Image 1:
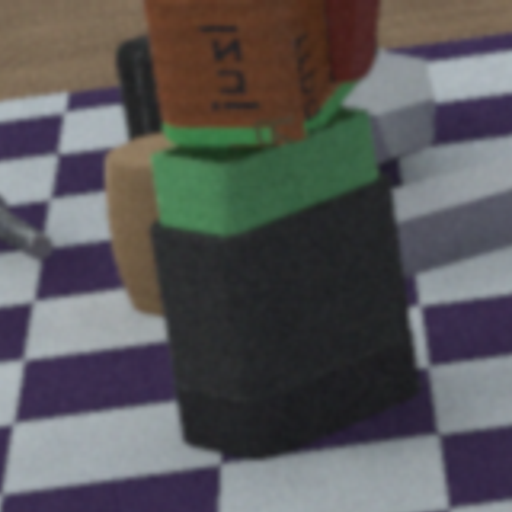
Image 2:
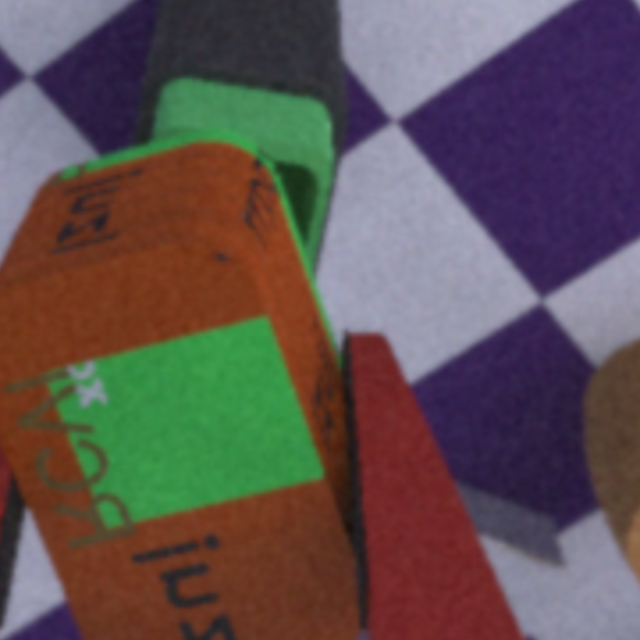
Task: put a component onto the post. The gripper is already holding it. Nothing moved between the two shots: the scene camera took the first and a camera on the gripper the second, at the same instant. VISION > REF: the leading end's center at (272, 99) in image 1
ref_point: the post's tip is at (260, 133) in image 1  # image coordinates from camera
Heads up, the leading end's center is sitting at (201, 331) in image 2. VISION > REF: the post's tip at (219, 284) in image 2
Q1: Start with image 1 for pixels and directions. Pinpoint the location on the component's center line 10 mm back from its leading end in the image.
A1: (263, 37)
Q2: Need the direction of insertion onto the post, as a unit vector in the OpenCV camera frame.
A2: [0.12, 0.90, 0.41]
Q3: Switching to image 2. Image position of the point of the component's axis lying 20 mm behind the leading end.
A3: (173, 461)
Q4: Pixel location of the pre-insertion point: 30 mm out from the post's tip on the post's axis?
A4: (202, 498)
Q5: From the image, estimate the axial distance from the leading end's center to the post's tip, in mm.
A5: 5 mm
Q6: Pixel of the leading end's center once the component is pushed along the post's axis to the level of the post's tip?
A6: (203, 303)
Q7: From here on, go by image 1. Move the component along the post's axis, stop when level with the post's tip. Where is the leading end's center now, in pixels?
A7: (276, 129)
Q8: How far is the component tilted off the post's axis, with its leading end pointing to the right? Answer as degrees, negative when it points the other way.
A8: 0
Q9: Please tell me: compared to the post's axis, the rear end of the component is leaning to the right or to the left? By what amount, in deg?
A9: 0 degrees
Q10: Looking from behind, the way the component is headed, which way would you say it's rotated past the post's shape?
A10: Counterclockwise.
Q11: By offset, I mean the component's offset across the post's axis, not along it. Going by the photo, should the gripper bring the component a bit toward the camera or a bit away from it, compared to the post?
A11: A bit toward the camera, 1 mm.
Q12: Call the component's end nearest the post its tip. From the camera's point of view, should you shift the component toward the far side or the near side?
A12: The near side
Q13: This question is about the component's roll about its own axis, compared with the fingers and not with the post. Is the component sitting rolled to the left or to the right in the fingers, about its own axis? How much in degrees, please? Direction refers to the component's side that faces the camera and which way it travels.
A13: right, 18 degrees
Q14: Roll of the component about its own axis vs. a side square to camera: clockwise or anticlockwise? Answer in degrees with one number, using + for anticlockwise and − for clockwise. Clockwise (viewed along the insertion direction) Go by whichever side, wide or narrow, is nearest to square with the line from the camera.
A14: -21
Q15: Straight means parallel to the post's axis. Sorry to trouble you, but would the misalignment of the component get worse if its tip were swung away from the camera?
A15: Yes
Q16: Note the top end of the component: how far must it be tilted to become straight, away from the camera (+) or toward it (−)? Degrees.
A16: 5°
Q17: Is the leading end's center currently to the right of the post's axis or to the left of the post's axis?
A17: right
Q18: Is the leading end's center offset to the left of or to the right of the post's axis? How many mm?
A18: right, 3 mm
